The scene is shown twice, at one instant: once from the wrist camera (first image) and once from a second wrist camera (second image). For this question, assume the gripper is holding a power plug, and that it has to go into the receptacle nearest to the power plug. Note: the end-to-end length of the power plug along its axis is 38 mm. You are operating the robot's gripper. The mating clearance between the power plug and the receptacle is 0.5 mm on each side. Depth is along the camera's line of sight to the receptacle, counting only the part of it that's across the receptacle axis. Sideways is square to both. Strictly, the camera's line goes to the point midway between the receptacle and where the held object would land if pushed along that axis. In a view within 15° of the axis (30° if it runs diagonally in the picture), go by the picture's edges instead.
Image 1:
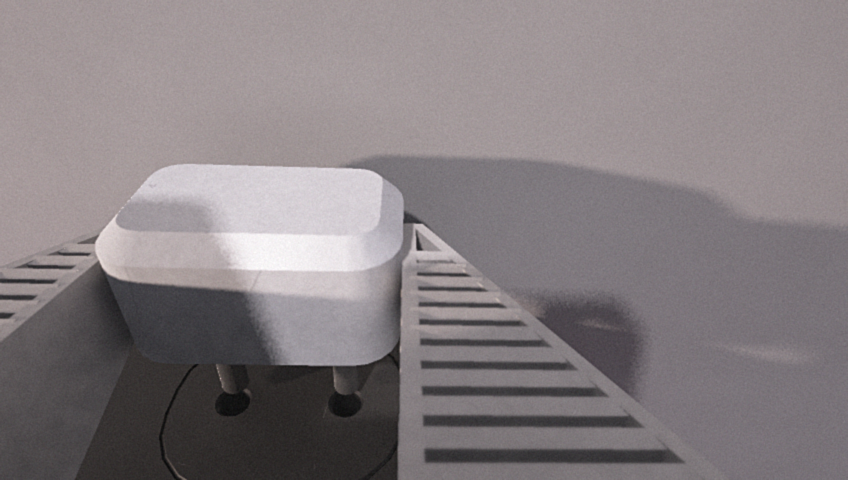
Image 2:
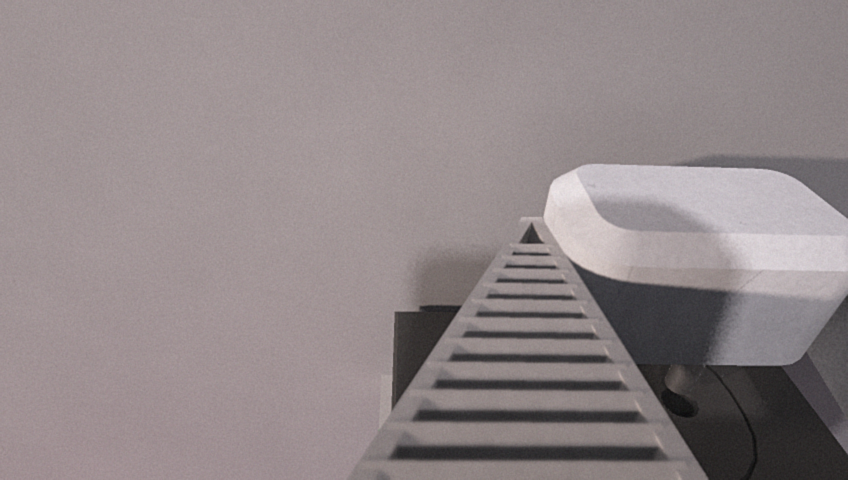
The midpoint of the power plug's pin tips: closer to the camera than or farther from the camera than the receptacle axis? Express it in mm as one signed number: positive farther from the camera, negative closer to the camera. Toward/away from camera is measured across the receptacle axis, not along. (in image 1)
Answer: 2.2
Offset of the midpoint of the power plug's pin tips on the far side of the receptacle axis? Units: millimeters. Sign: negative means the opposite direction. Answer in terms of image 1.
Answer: 2.2
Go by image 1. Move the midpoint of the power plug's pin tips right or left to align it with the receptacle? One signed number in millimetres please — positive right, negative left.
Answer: -0.8
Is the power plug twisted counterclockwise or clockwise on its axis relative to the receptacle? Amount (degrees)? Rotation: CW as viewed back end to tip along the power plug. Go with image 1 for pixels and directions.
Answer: 0°
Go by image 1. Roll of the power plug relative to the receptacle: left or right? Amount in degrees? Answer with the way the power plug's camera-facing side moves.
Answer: 0°
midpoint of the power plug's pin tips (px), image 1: (292, 385)
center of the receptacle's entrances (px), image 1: (290, 402)
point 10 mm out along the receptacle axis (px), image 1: (283, 363)
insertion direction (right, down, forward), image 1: [-0.04, 0.81, 0.59]
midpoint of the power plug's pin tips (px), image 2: (623, 385)
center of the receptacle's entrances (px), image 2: (625, 402)
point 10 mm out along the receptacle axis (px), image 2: (643, 363)
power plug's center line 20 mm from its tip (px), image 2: (660, 300)
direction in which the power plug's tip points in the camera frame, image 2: [-0.04, 0.81, 0.59]
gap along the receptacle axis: 1.4 mm
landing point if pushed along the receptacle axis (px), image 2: (621, 390)
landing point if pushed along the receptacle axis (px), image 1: (293, 390)
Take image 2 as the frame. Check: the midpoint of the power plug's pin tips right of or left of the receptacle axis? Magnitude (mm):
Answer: 1.3 mm left
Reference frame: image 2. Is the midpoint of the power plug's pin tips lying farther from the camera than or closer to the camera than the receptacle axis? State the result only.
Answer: farther
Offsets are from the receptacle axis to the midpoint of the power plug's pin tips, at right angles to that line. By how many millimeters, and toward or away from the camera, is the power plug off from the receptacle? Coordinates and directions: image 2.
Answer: 2.0 mm away from the camera.
